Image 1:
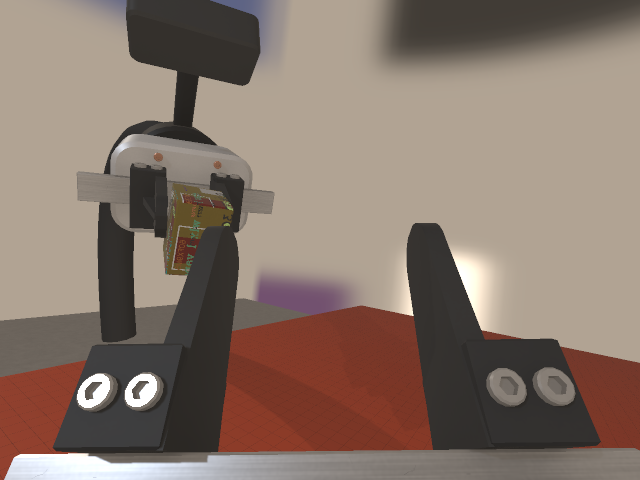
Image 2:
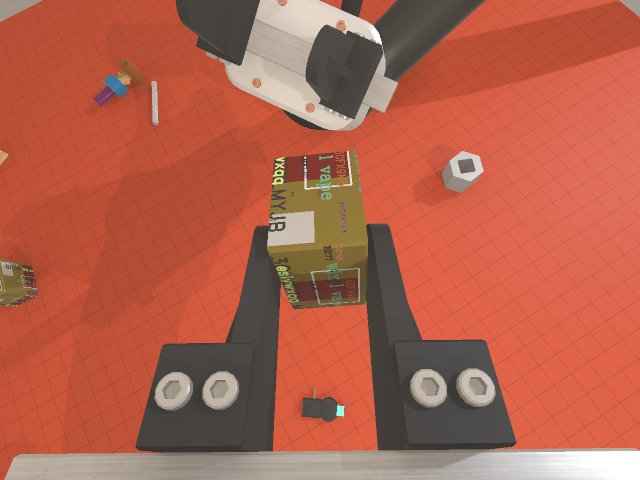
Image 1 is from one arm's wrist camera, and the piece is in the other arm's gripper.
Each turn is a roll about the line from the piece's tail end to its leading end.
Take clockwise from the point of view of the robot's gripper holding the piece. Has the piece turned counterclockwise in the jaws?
Yes
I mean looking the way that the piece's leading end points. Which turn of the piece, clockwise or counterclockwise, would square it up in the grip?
Clockwise
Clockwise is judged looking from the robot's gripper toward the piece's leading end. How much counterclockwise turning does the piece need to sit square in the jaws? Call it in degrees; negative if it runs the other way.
-5
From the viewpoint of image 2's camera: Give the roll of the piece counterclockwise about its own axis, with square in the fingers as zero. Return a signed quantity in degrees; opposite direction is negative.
5
